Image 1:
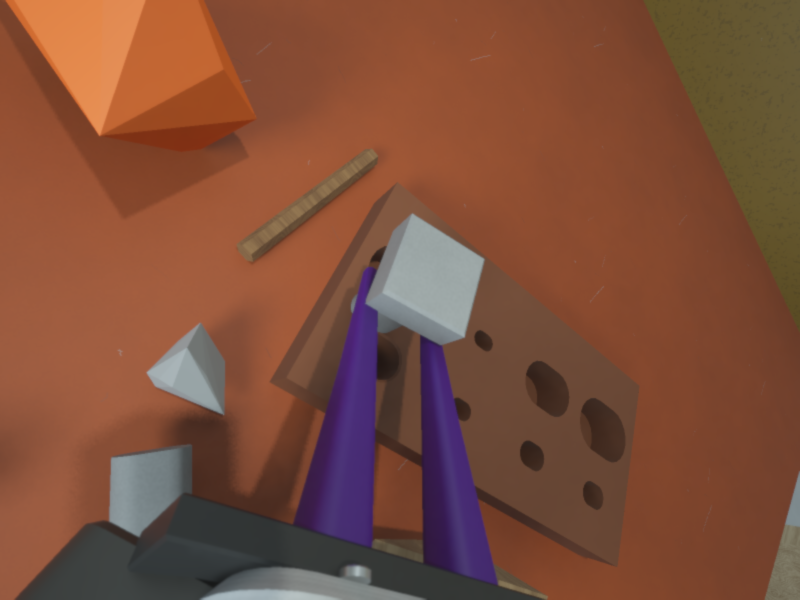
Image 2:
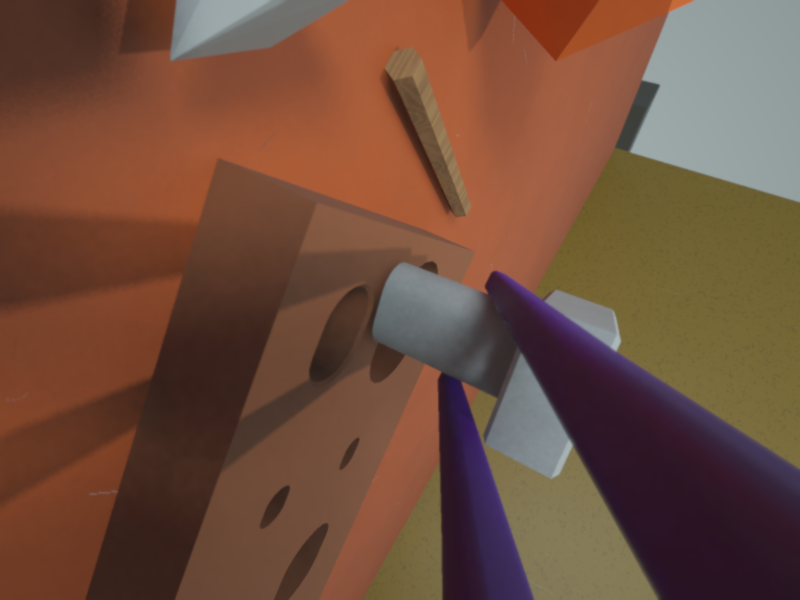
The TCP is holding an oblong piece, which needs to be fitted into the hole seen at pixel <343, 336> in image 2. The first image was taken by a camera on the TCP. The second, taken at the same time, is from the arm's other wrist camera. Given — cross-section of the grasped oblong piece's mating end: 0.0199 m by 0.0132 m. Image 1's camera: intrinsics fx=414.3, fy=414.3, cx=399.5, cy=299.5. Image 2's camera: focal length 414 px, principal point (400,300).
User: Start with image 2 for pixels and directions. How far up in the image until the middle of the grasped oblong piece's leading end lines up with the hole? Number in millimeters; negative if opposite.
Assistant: -12
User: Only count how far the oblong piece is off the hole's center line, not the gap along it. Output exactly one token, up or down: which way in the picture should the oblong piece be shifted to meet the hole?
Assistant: down
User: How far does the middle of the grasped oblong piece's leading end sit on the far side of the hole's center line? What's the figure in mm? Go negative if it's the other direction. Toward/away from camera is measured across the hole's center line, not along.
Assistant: 10
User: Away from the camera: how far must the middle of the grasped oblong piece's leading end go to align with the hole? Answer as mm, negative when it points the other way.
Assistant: -10
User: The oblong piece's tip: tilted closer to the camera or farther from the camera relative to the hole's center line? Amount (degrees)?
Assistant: Farther, 1°
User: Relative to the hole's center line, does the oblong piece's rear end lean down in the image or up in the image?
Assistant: Up
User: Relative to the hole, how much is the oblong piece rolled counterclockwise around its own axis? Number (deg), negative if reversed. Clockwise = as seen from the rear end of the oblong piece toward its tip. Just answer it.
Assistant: 5
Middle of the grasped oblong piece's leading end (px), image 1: (374,312)
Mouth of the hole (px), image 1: (375,354)
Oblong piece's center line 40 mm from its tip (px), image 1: (429,279)
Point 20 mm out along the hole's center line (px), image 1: (403,346)
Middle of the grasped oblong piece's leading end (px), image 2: (391,302)
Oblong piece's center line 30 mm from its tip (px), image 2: (513,354)
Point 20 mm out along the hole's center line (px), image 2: (423,384)
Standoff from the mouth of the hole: 2 mm
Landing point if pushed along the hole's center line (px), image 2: (385,299)
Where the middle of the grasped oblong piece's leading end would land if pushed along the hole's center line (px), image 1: (372,313)
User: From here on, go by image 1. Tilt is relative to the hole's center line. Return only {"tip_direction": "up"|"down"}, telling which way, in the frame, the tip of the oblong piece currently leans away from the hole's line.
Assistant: {"tip_direction": "down"}
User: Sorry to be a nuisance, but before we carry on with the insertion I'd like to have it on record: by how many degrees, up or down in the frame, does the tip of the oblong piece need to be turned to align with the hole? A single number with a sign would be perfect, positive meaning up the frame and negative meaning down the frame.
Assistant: +3°
